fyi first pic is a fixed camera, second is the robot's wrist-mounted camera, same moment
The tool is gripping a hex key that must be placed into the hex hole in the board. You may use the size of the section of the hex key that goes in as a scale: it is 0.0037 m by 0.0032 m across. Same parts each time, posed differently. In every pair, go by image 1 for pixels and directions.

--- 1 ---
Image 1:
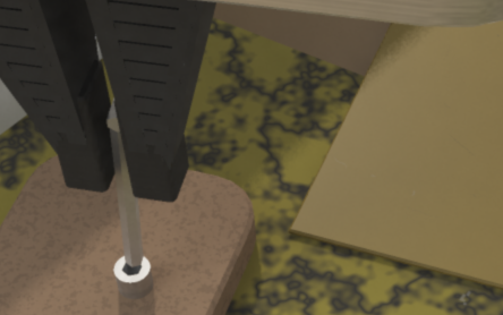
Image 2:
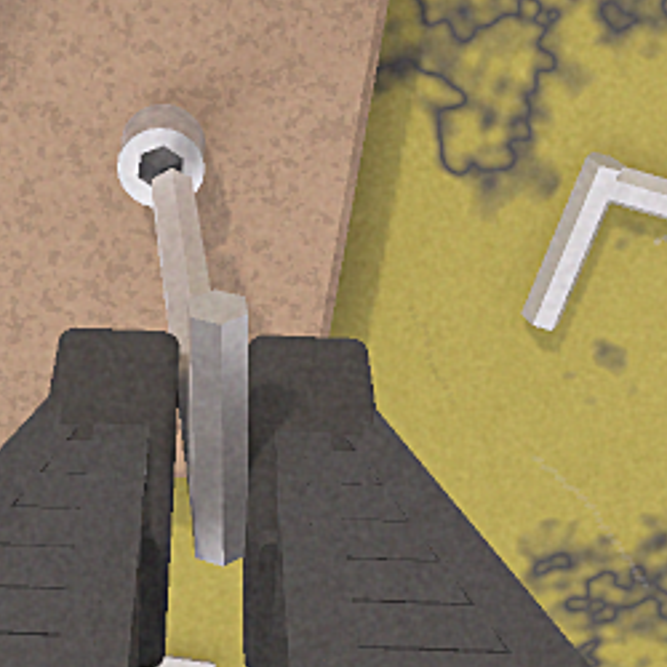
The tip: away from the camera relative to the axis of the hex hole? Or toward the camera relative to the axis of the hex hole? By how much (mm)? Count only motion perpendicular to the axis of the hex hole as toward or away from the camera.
0.7 mm toward
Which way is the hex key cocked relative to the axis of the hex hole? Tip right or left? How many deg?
4° left
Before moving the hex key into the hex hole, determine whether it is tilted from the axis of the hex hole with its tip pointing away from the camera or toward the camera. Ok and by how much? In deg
6° away
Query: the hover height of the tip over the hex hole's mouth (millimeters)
3.1

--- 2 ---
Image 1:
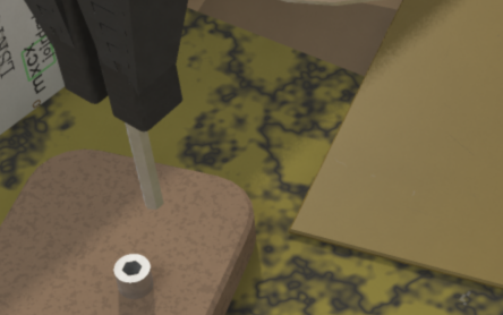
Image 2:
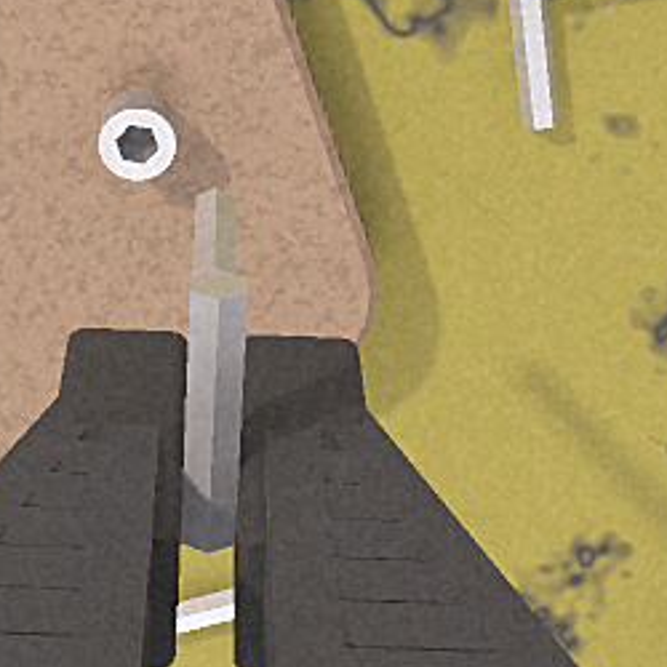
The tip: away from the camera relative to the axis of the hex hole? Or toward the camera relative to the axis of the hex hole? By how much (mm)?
3.2 mm toward
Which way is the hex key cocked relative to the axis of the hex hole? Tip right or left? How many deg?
2° right
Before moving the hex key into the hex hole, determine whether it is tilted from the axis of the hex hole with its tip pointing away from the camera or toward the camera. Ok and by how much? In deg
1° toward
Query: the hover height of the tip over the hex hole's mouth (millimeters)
20.8

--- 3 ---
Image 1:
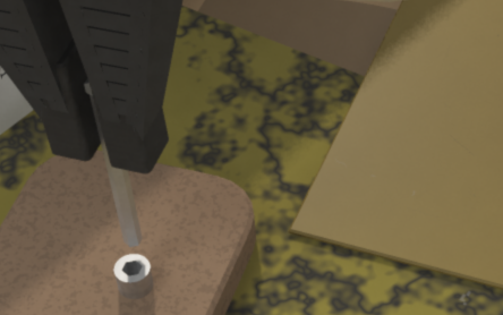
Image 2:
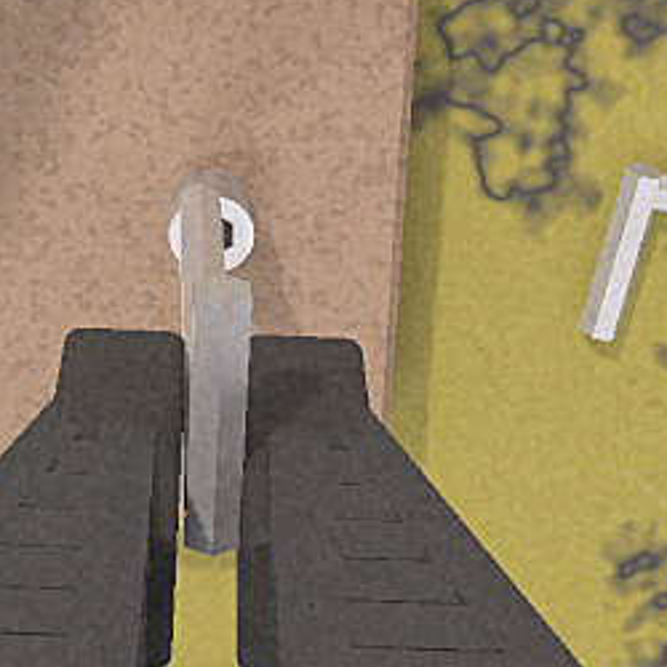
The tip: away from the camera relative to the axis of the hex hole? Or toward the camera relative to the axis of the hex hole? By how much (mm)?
4.4 mm away
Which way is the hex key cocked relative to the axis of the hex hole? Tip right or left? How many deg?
0°
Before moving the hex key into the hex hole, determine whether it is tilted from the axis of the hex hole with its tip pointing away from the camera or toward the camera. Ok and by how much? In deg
0°
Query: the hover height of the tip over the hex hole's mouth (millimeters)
2.9
